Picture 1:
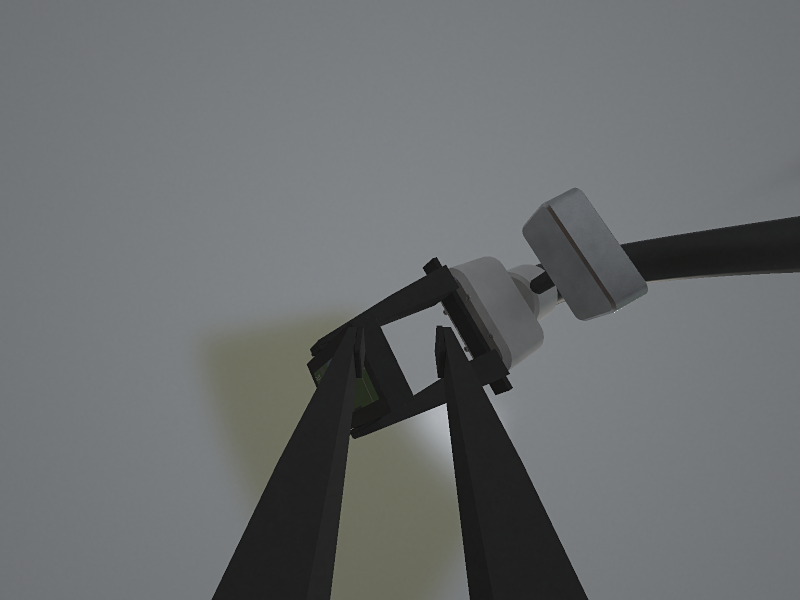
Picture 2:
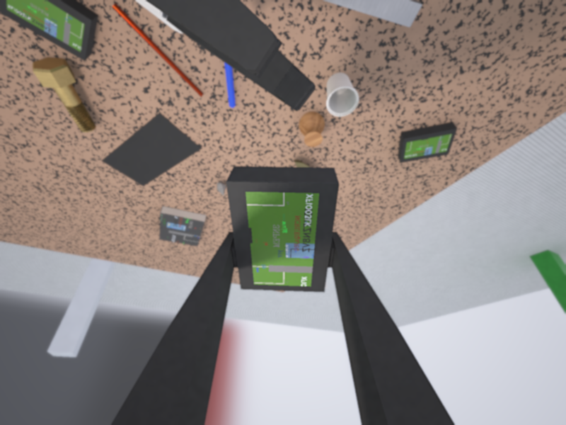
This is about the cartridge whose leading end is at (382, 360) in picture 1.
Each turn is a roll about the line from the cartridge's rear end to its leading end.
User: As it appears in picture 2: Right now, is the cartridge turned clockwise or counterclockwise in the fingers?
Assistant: Clockwise
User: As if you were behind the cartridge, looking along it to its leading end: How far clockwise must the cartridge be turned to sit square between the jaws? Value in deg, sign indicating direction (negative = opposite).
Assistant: 2
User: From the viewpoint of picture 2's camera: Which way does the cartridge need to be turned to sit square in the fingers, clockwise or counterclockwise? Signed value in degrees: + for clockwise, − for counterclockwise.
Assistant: -2
